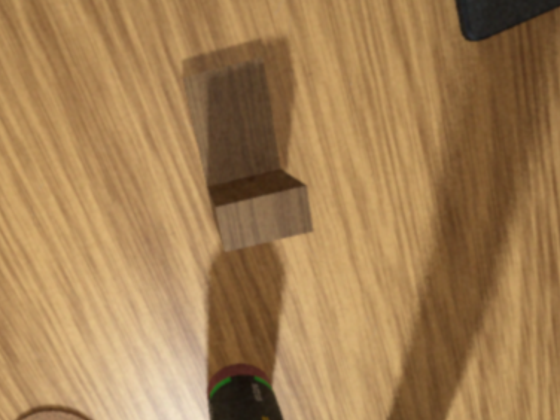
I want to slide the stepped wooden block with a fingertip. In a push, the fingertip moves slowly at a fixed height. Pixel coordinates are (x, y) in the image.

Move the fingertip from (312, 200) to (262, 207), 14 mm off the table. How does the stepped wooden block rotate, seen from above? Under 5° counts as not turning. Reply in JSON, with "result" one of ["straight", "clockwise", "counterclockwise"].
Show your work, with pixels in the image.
In the image, it goes mostly left.
The center of mass is at (247, 182). Projected to the push's height, it's at (244, 179).
The push's line passes below the center of mass.
Pushing left, below the center of mass, turns it clockwise.
Answer: {"result": "clockwise"}
